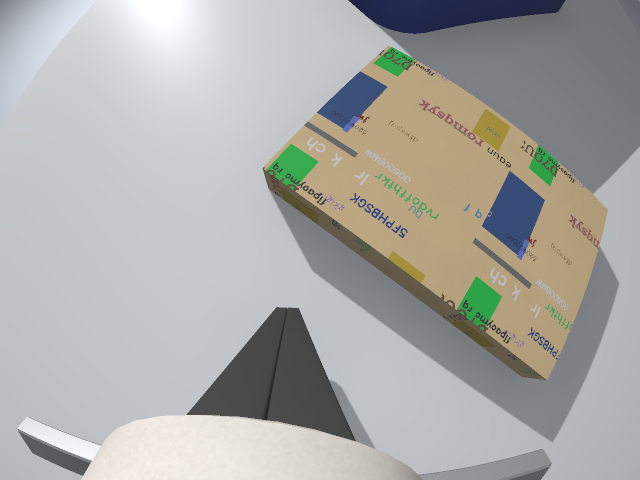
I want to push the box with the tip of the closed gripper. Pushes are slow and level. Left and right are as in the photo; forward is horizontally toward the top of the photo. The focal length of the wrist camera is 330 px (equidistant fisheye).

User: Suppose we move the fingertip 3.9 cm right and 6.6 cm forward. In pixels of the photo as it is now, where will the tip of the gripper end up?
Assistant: (379, 172)

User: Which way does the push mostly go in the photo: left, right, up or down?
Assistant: up

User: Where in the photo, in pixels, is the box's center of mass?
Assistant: (464, 196)

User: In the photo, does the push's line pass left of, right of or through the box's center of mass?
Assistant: Left of it

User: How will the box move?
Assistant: It slides, and turns clockwise by about 20° (seen from above).

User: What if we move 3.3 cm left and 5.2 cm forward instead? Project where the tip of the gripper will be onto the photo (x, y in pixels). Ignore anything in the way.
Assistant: (216, 201)

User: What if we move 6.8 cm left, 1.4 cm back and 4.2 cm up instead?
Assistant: (69, 347)

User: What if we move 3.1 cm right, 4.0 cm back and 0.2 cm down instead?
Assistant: (367, 421)
